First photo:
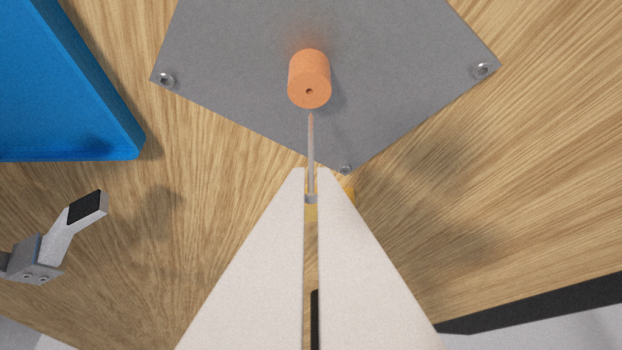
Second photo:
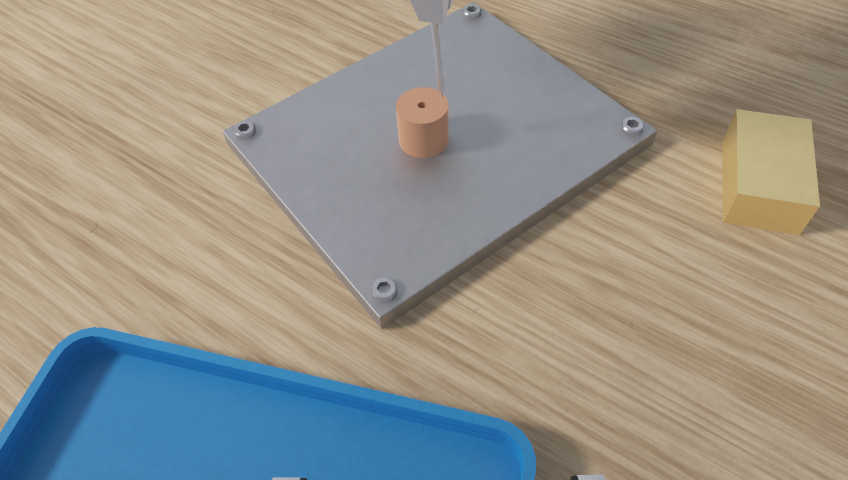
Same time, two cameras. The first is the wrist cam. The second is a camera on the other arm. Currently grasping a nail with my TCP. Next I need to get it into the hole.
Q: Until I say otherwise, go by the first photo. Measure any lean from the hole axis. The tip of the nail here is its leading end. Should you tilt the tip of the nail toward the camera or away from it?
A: toward

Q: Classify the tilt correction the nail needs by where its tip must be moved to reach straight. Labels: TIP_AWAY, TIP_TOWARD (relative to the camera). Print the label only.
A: TIP_TOWARD

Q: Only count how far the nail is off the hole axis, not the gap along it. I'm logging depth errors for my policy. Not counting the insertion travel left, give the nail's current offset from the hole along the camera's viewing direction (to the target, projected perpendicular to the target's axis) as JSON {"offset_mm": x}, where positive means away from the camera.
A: {"offset_mm": 6}

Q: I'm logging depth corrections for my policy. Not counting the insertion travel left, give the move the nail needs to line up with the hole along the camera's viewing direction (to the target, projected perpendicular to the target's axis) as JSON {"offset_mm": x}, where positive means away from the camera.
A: {"offset_mm": -6}

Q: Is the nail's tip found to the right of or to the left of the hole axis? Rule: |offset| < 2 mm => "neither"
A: neither
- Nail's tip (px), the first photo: (310, 112)
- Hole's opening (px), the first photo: (309, 91)
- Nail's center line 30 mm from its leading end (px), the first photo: (310, 176)
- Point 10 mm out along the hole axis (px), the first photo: (309, 110)
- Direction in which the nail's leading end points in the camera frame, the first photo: [0.00, -0.75, 0.66]
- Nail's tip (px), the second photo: (442, 96)
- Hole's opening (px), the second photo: (421, 105)
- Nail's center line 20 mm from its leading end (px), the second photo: (435, 38)
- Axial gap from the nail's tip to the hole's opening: 4 mm
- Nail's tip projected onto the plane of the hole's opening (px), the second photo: (442, 107)
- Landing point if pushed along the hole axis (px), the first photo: (310, 105)

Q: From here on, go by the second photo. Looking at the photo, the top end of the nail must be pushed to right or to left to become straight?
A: right

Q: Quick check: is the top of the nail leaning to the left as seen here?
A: Yes.
